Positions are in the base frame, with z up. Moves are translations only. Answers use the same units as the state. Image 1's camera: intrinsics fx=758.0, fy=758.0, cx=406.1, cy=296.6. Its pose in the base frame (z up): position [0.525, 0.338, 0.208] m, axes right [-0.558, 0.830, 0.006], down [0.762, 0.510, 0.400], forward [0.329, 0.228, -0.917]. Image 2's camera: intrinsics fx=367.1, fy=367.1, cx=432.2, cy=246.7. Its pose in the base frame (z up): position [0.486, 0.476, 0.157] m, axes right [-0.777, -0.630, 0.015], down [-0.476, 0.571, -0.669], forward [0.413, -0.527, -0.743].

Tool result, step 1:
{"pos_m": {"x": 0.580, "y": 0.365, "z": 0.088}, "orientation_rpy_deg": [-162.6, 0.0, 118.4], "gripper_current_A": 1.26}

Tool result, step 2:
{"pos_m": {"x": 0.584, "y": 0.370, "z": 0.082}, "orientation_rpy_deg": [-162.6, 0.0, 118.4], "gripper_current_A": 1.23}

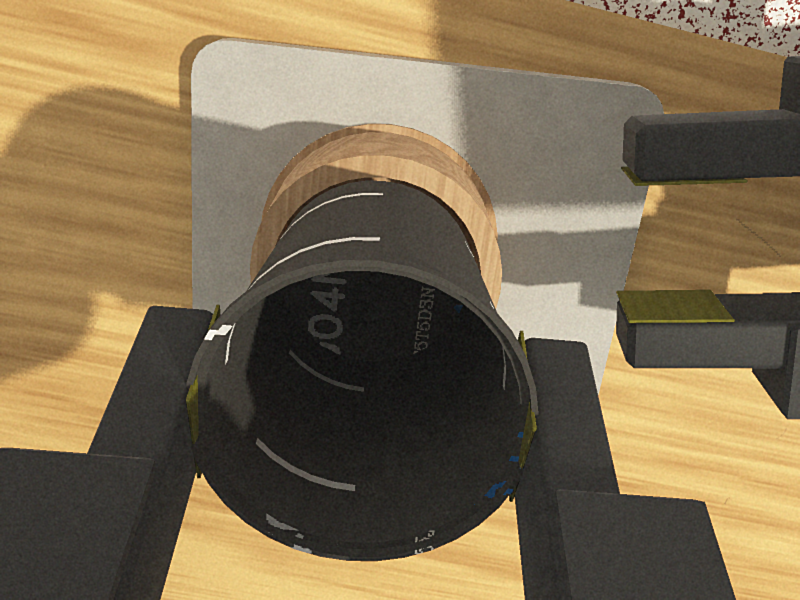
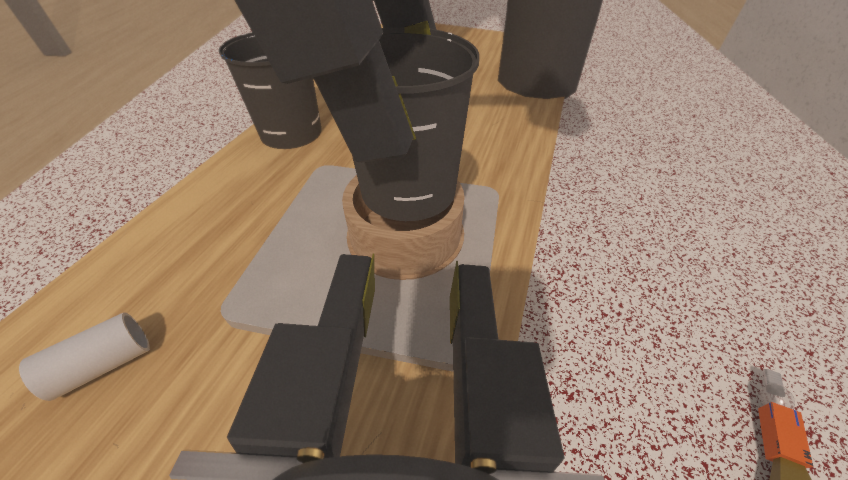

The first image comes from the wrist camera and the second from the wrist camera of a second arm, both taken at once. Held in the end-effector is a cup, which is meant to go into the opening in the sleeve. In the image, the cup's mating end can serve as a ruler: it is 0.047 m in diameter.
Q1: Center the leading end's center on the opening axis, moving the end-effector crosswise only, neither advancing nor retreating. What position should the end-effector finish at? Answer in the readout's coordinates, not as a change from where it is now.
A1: {"x": 0.586, "y": 0.372, "z": 0.082}

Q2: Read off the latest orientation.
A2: [-162.6, 0.0, 118.4]

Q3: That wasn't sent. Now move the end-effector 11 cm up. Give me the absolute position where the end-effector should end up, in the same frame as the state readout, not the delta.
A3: {"x": 0.584, "y": 0.370, "z": 0.192}

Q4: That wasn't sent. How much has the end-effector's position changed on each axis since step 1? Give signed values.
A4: {"x": 0.004, "y": 0.005, "z": -0.006}
